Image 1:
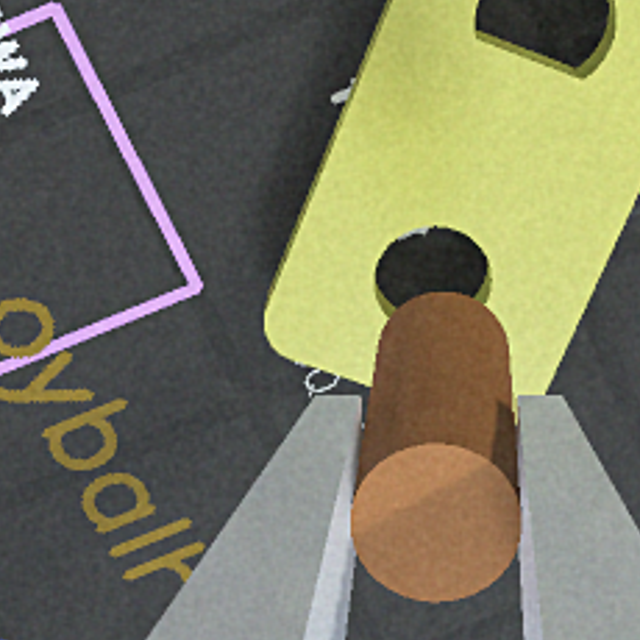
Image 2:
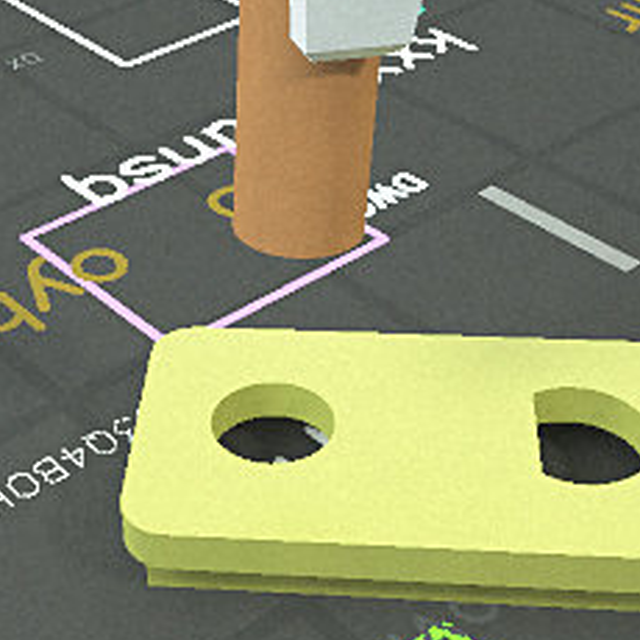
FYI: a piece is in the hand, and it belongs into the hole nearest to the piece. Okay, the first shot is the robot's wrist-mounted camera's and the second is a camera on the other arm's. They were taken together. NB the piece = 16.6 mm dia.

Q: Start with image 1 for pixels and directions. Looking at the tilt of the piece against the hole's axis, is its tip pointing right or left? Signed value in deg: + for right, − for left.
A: 4
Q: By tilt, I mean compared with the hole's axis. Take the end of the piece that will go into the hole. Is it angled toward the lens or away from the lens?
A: Away from the lens
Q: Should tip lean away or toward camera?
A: toward
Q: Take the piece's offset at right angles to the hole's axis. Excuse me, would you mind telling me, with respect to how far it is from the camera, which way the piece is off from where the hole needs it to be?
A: Too near the camera
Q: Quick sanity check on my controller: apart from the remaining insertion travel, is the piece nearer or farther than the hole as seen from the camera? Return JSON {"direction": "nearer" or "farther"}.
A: {"direction": "nearer"}
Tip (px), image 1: (443, 354)
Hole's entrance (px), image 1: (432, 281)
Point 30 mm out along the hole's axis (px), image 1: (446, 377)
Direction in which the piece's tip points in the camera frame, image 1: [0.00, -0.21, 0.98]
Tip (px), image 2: (298, 226)
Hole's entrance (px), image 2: (272, 421)
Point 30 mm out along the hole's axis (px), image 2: (272, 241)
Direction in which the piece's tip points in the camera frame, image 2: [-0.01, 0.83, 0.56]
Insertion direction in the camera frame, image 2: [0.04, 0.77, 0.64]
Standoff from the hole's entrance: 31.1 mm
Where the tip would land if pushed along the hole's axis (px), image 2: (296, 413)
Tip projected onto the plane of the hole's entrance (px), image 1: (429, 258)
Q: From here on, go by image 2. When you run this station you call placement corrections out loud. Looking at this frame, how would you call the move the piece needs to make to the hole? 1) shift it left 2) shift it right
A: 1
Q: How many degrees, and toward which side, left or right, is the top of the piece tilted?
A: 3 degrees, right
